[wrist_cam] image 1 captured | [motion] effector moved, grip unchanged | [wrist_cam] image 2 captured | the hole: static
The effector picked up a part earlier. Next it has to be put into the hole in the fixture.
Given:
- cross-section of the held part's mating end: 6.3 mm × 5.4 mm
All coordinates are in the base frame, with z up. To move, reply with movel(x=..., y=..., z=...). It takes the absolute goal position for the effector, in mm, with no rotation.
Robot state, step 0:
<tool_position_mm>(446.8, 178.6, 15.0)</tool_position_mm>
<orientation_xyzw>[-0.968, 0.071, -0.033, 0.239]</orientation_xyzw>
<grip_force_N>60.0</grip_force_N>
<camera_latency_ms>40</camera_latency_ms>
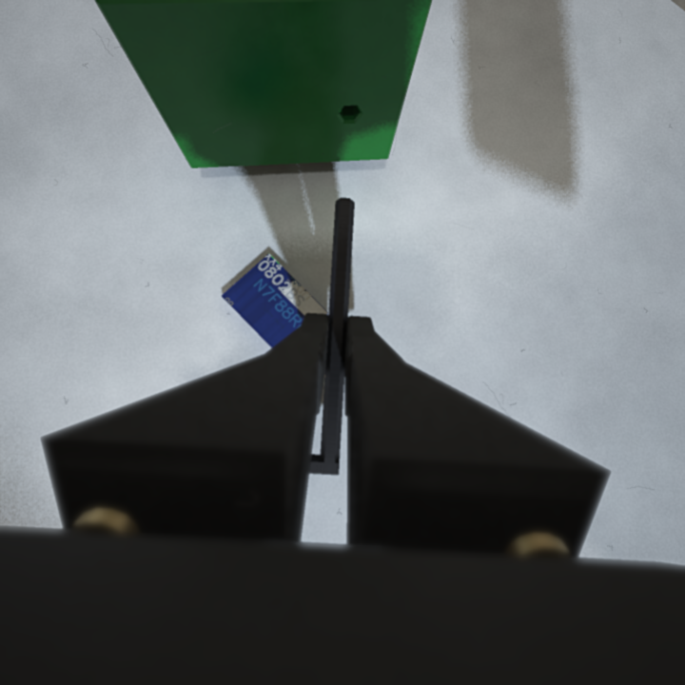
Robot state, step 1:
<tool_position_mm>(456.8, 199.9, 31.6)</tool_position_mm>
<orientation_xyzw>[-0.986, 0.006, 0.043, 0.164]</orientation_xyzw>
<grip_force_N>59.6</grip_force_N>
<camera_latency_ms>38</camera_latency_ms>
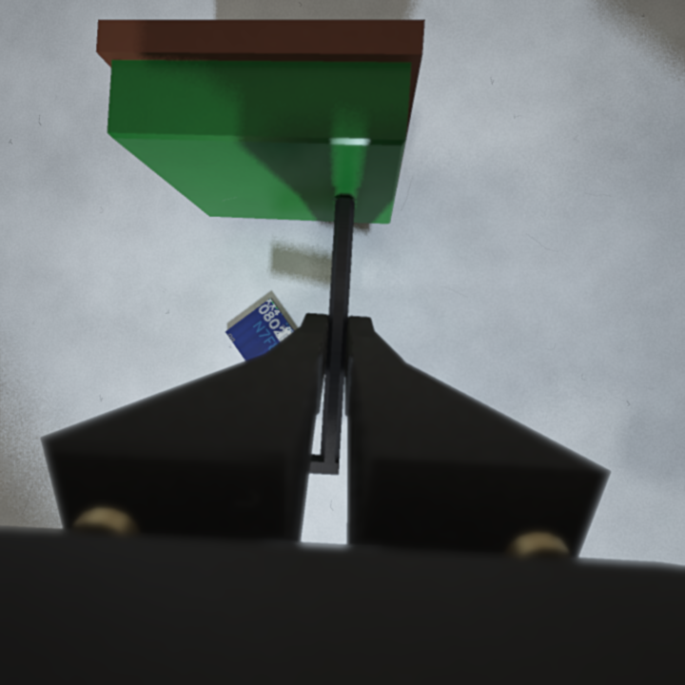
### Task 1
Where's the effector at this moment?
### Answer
(456.8, 199.9, 31.6)
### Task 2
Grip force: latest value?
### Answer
59.6 N
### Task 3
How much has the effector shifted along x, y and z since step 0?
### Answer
(10.0, 21.3, 16.6)
